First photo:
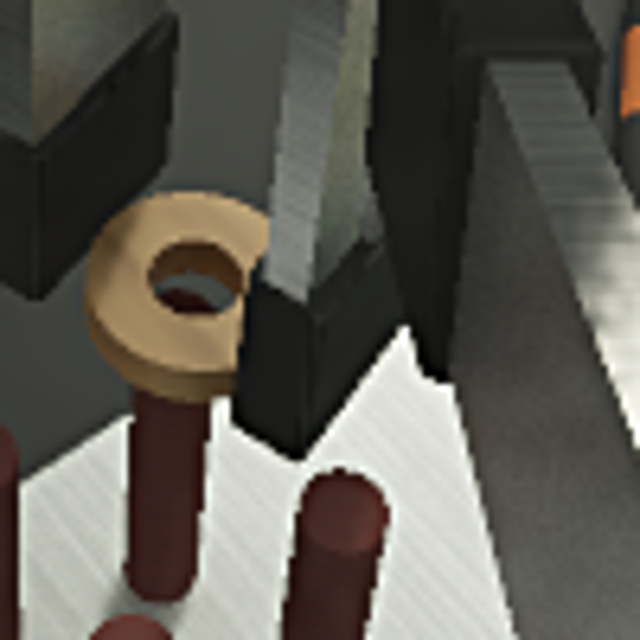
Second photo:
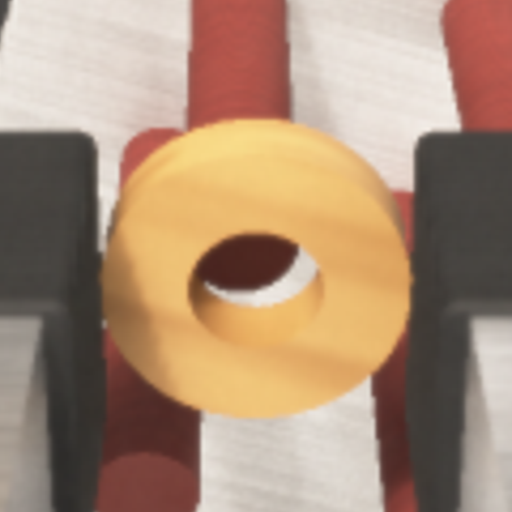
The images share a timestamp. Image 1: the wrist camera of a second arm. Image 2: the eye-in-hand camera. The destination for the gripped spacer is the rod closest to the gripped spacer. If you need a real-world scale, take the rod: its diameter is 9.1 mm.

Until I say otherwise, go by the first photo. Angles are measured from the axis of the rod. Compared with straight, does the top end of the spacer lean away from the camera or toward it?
away

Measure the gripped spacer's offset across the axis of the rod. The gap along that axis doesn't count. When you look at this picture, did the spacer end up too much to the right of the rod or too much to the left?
right

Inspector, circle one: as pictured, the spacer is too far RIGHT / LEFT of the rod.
Right

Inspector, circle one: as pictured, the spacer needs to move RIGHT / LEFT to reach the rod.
Left
